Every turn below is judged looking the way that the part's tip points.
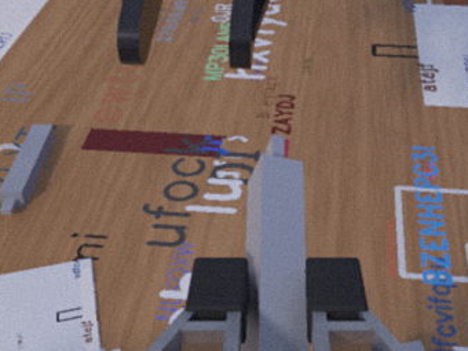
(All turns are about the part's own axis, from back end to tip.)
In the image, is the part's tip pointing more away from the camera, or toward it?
away

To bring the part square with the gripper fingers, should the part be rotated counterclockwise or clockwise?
counterclockwise
